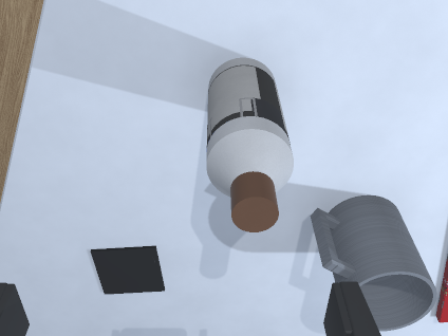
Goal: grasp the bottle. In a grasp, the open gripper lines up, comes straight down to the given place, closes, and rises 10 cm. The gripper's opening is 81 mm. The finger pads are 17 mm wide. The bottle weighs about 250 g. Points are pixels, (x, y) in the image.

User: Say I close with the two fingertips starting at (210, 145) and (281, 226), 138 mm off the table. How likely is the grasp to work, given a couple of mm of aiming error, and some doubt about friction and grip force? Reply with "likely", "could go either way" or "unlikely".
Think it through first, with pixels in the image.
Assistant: Way in: clear.
The fingers overlap it by 25 mm from their tips.
Width at the pads: 27 mm
Once gripped, the pads press on it head-on.
Weight: about 250 g
Center of mass: (246, 130), 2 mm horizontally from the middle of where it's gripped
The pads can hold that.
Answer: likely
